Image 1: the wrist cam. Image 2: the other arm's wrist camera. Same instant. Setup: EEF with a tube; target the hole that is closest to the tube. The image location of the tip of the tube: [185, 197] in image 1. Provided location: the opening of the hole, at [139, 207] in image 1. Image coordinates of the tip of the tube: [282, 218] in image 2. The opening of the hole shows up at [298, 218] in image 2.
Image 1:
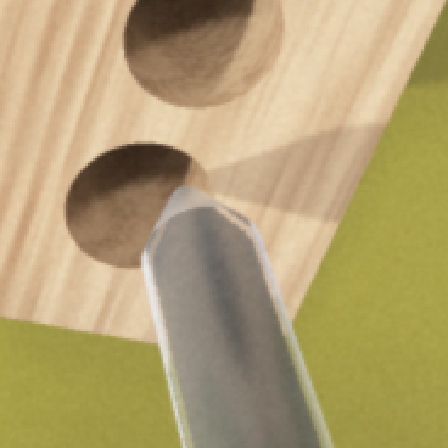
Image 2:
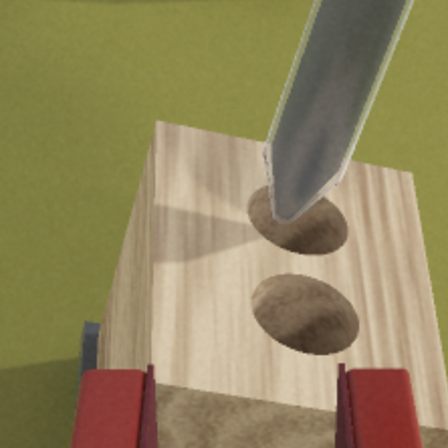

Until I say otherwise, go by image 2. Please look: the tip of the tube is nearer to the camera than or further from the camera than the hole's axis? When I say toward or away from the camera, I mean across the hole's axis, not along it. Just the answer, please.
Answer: nearer
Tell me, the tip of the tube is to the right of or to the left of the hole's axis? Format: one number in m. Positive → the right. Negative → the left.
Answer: -0.0020
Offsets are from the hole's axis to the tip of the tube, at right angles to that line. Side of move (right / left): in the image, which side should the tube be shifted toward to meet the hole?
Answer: Right
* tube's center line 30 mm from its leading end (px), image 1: [243, 400]
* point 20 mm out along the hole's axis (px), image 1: [168, 332]
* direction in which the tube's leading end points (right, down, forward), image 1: [-0.09, -0.62, 0.78]
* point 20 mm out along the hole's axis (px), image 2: [341, 105]
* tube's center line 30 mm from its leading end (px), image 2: [350, 35]
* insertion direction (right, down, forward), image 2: [-0.28, 0.66, 0.70]
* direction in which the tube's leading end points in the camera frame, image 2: [-0.28, 0.66, 0.70]
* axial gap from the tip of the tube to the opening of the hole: 0.0026 m
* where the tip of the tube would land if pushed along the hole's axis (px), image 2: [277, 231]
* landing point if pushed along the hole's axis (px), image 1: [181, 182]
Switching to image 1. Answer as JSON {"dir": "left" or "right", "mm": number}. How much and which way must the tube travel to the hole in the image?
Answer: {"dir": "left", "mm": 4.6}
